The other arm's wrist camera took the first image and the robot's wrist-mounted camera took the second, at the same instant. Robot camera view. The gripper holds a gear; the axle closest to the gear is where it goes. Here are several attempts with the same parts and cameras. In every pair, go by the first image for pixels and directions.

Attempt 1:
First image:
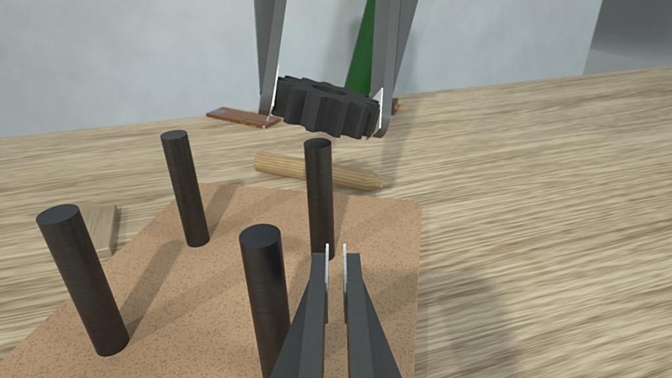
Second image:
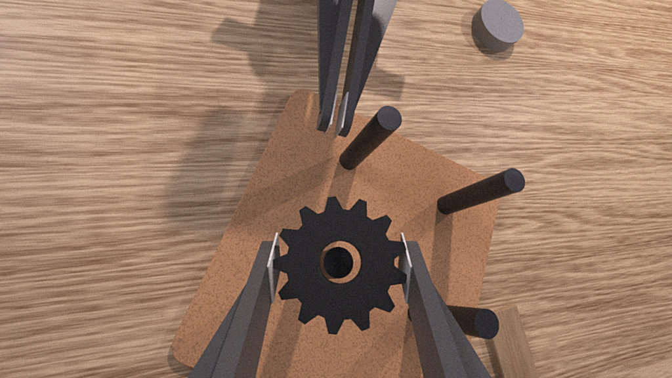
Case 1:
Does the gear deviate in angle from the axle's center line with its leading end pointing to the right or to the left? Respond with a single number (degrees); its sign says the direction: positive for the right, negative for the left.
-16

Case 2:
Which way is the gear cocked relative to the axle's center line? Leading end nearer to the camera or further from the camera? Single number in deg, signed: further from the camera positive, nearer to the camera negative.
-7
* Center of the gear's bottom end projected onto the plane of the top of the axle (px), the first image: [322, 142]
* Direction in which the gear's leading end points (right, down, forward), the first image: [-0.24, 0.90, 0.36]

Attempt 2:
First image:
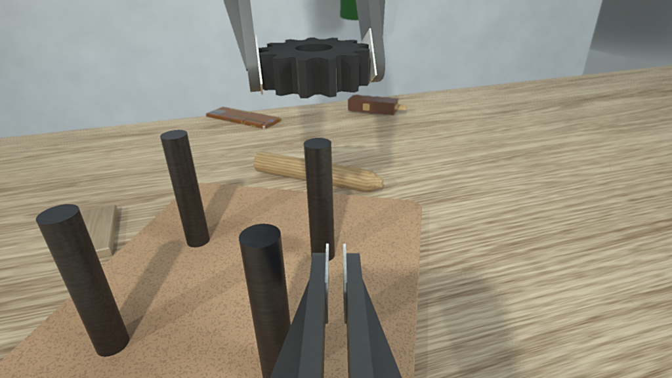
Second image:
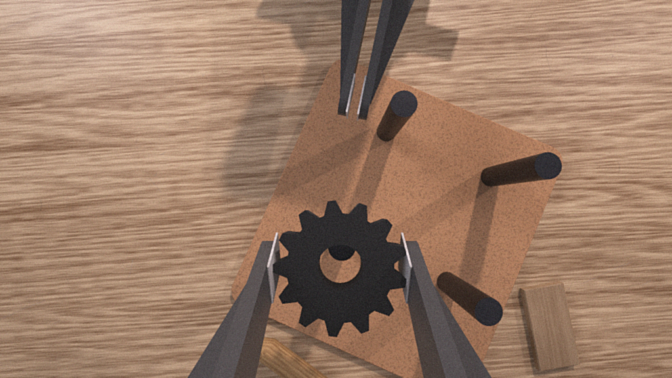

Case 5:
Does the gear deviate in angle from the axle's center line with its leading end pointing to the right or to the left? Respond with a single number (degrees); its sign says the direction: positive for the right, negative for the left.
0

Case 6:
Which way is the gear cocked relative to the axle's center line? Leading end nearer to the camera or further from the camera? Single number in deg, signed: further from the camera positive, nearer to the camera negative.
1
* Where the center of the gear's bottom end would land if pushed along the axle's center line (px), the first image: [318, 140]
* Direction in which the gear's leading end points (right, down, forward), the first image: [0.02, 0.86, 0.50]

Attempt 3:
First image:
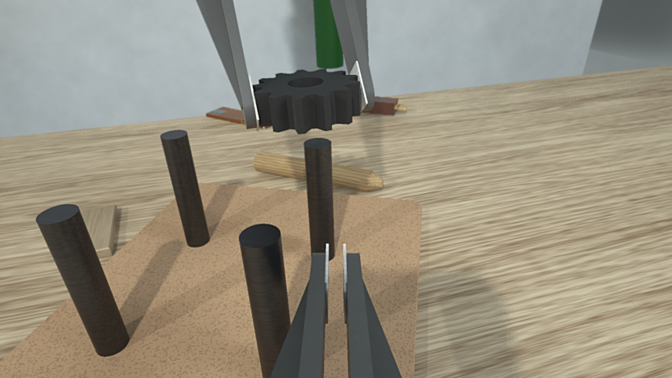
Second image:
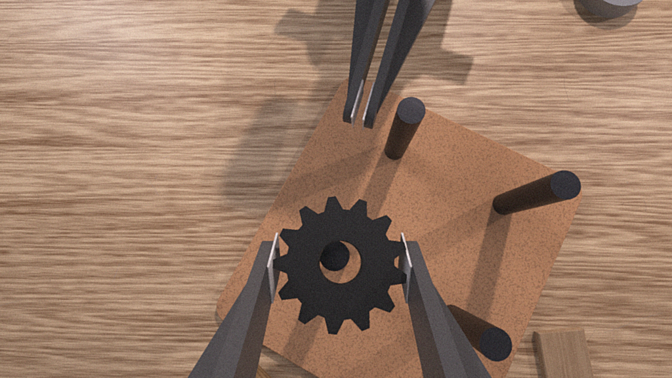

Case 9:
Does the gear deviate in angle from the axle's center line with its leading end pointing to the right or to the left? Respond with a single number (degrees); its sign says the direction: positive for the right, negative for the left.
2

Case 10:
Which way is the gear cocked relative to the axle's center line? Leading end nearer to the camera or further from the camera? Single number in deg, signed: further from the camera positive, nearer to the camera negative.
0
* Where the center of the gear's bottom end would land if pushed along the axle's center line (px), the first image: [310, 142]
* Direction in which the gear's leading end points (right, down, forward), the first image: [0.05, 0.87, 0.50]
